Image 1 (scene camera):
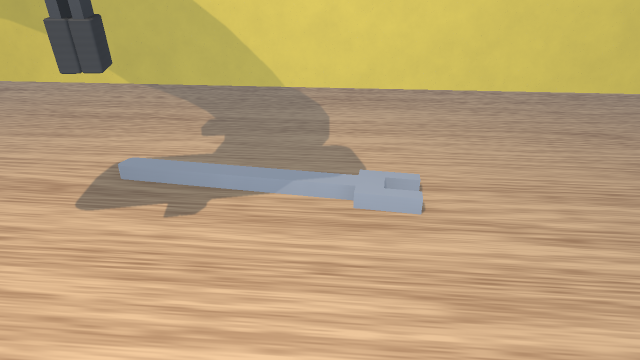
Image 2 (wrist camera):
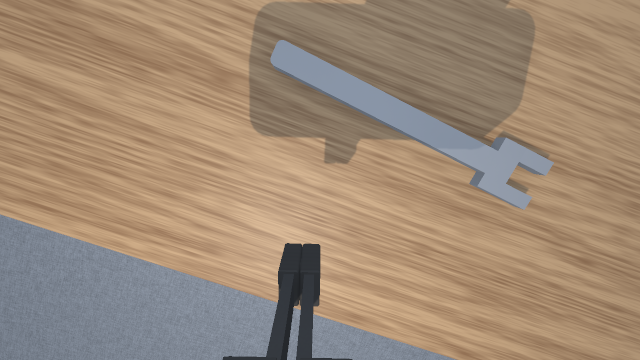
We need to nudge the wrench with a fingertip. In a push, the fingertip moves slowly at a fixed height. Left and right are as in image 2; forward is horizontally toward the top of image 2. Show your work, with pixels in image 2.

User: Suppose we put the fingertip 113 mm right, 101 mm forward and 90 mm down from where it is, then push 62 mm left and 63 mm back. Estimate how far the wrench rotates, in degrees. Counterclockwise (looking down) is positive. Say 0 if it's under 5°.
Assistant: Center of mass: (421, 127)
Path: (453, 83) to (371, 164)
Looking along the push, its line passes 8 mm right of the center of mass.
Pushing on the right turns it counterclockwise.
Answer: 25
